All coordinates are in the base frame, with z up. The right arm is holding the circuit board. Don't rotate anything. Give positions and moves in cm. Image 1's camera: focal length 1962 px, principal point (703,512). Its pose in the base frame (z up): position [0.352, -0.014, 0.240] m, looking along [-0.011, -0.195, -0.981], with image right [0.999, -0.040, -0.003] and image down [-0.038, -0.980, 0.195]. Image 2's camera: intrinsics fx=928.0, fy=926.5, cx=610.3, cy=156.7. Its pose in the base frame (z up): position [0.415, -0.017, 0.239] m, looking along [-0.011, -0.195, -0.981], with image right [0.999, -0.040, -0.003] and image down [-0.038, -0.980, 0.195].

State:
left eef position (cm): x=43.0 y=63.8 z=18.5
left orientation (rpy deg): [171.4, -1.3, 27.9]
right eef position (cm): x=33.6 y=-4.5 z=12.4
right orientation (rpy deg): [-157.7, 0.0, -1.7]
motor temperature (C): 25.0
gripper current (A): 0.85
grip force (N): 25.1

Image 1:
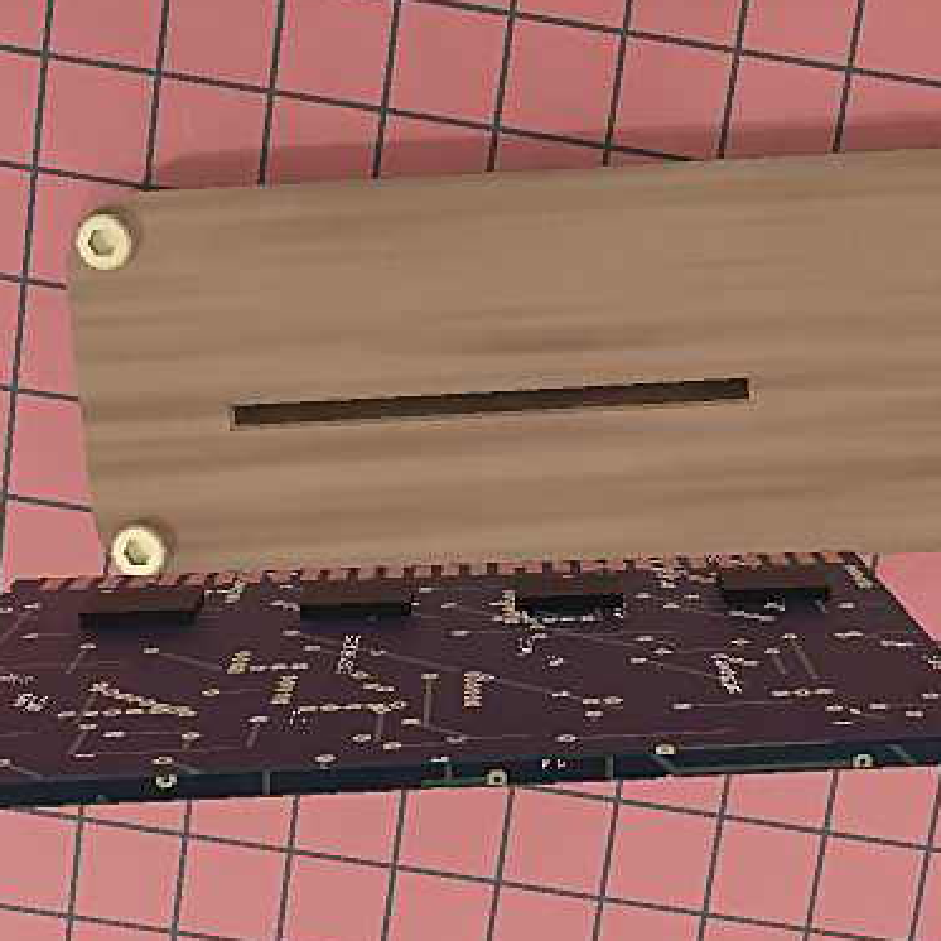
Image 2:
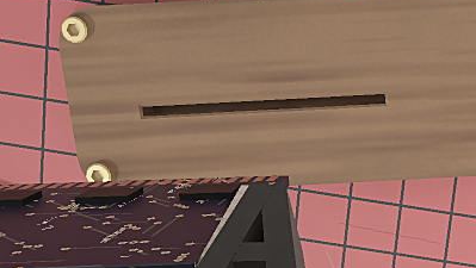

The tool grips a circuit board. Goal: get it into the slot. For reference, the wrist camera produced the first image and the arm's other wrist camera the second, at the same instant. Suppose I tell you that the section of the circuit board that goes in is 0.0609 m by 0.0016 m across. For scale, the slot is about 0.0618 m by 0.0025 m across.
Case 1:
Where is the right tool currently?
x=33.6 y=-4.5 z=12.4

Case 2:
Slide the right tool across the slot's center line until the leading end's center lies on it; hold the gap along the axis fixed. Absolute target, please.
x=32.9 y=-4.5 z=12.4
